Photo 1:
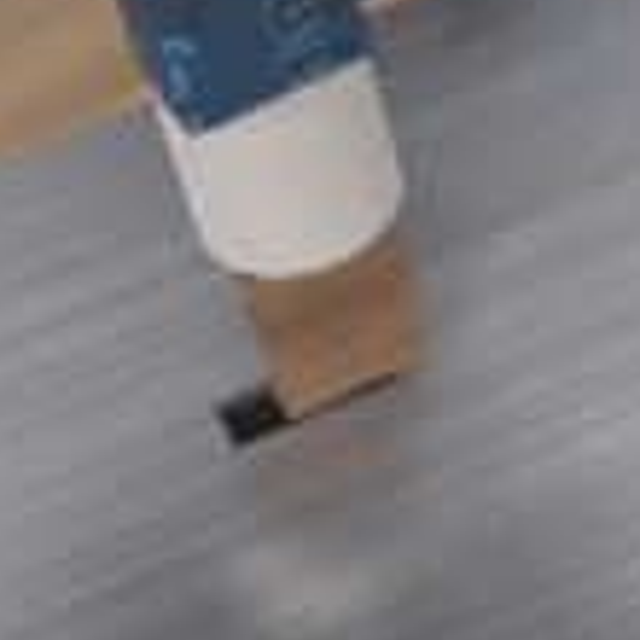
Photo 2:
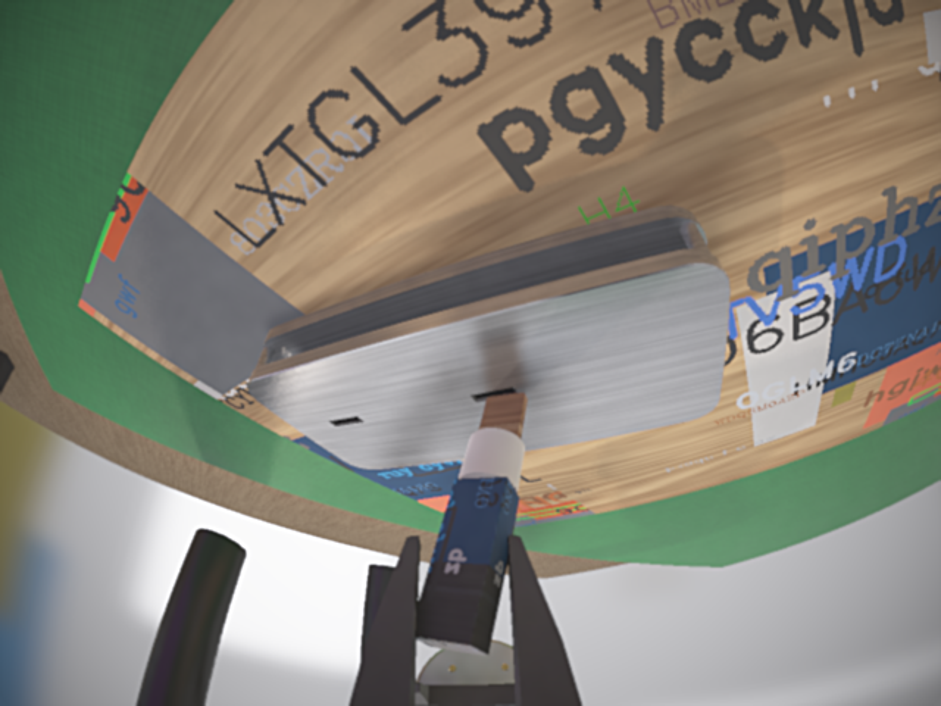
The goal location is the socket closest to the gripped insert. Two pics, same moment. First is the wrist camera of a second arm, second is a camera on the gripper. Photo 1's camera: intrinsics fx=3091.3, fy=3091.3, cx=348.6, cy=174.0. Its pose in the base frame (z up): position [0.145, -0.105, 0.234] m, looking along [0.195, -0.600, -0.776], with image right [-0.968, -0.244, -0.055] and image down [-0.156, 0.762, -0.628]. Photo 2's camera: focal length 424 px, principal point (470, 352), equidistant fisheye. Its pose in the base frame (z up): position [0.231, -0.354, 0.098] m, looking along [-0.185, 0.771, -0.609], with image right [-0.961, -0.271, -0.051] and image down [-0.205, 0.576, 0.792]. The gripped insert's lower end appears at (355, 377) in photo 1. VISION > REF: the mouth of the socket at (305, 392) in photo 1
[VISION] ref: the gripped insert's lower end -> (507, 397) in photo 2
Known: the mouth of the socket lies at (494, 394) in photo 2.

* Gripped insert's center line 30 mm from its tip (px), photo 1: (267, 100)
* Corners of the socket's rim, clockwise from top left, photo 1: (223, 409), (369, 346), (387, 375), (240, 438)
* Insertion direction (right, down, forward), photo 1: [0.06, 0.63, 0.78]
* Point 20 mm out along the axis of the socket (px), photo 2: (492, 451)
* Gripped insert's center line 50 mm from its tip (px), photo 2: (474, 541)
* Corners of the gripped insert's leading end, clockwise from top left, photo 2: (487, 397), (524, 392), (527, 398), (491, 403)
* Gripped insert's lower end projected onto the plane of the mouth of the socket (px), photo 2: (507, 394)
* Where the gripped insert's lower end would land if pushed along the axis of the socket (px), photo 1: (355, 385)
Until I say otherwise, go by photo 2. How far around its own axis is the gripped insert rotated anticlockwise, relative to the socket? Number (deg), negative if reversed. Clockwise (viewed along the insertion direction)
0.3
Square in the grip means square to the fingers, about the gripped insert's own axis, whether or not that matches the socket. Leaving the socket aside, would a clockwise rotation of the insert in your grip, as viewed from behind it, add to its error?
No
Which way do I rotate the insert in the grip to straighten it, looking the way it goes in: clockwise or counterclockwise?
clockwise
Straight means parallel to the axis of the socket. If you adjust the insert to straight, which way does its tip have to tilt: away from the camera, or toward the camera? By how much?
Toward the camera, 11.3 degrees
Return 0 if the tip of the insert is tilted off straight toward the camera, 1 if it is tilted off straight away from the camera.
1
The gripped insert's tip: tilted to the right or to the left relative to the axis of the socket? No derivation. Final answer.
Right
